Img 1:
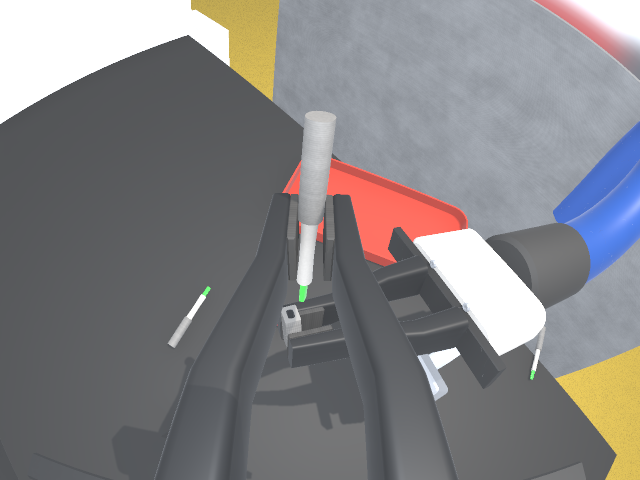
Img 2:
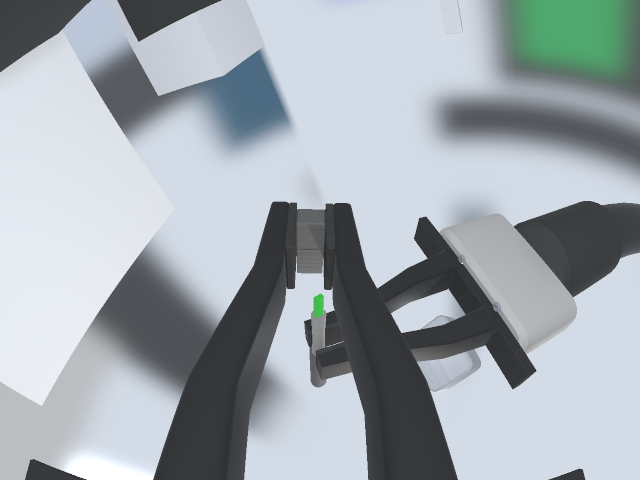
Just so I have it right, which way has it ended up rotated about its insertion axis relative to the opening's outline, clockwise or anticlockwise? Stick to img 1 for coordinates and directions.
Clockwise

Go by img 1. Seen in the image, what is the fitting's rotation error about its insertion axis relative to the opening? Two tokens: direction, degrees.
clockwise 37

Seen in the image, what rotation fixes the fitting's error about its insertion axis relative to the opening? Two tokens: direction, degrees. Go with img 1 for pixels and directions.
anticlockwise 37

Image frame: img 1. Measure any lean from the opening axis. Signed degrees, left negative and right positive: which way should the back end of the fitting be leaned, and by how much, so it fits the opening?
-4°

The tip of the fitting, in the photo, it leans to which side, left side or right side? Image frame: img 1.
left

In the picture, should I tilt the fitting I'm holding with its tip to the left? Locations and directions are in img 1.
No

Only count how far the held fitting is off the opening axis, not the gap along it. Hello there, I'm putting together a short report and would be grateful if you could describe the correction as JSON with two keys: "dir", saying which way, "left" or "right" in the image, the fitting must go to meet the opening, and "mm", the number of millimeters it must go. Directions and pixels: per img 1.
{"dir": "left", "mm": 5.3}

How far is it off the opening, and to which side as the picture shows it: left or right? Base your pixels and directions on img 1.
5.3 mm to the right

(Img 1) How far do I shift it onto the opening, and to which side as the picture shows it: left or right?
5.3 mm to the left

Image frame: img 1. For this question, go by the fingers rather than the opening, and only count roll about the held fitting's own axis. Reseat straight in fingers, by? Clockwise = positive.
-18°

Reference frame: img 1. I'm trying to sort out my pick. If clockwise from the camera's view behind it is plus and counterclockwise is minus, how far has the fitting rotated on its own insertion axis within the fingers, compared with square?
18°

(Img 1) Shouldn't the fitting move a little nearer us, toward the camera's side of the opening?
No
